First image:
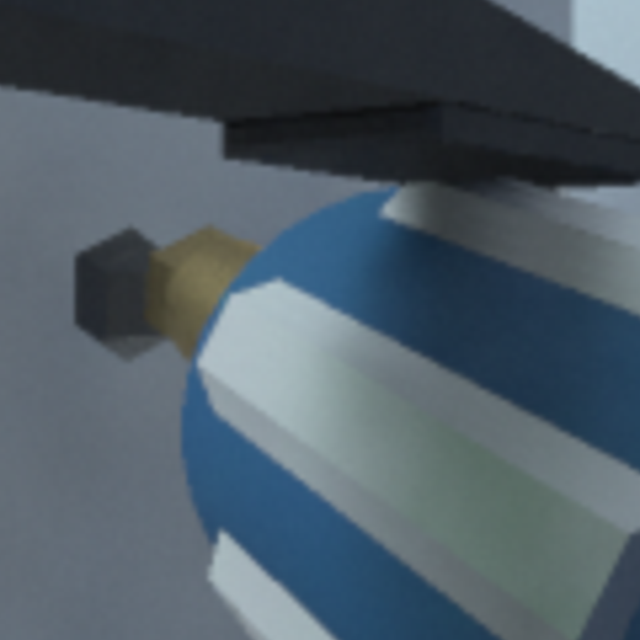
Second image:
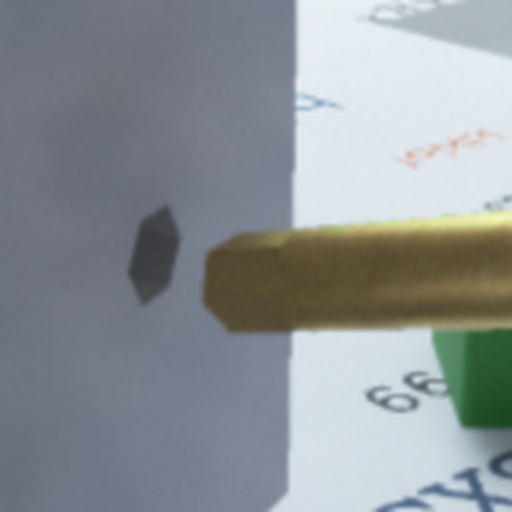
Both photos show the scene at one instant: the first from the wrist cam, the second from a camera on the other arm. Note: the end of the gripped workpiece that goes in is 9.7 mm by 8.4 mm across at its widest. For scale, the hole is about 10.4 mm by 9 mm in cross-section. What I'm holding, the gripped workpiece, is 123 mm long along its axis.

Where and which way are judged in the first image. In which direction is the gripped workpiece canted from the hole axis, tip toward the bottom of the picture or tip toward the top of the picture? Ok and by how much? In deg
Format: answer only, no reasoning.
Up, 9°
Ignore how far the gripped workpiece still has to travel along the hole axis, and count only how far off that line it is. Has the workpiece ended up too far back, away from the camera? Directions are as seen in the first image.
Yes
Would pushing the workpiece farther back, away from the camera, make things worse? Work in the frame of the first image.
Yes
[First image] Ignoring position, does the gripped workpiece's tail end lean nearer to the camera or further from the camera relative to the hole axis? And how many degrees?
Nearer, 19°
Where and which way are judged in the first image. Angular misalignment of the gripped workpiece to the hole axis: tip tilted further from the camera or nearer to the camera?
Further
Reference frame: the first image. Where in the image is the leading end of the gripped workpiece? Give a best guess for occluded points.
(202, 289)
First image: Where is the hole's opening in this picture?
(129, 294)
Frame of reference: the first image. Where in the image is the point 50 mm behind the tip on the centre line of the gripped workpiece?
(391, 406)
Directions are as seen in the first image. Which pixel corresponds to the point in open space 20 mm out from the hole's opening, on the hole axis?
(270, 279)
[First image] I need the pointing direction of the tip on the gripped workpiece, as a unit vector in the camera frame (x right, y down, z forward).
[-0.40, -0.20, 0.90]
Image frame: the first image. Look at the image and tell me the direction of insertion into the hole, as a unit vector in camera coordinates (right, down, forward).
[-0.67, 0.00, 0.74]
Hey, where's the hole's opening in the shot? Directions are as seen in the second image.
(155, 255)
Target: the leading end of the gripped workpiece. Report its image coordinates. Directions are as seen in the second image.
(230, 283)
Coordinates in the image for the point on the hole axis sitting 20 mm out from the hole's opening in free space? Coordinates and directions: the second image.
(342, 291)
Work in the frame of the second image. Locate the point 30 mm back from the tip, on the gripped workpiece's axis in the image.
(493, 270)
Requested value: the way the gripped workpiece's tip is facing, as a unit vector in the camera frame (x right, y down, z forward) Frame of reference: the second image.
[-0.59, -0.04, 0.81]
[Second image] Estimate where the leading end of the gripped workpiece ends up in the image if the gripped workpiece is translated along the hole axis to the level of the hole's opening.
(155, 268)
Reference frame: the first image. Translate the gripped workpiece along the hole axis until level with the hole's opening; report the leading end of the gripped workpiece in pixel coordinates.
(146, 295)
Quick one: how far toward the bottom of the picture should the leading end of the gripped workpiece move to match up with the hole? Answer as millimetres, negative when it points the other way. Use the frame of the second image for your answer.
-1.3
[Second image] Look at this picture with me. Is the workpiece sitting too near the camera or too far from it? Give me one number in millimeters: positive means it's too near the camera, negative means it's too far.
-0.6 mm
